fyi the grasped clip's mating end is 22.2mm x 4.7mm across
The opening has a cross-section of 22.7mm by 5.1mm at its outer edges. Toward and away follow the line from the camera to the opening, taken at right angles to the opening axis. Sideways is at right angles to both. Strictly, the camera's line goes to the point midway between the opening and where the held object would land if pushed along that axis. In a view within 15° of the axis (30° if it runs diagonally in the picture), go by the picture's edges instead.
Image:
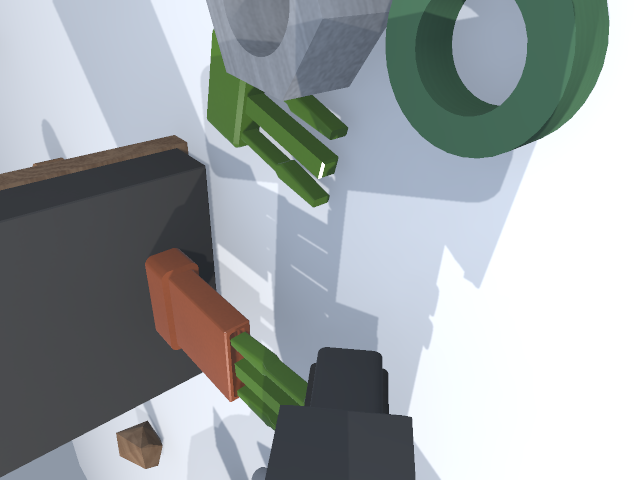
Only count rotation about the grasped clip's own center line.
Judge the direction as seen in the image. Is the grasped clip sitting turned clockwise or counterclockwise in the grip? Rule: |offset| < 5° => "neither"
neither
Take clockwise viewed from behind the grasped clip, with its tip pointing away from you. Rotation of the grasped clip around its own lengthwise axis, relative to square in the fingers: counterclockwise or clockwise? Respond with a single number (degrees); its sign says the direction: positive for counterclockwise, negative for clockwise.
0
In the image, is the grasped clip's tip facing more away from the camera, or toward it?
away
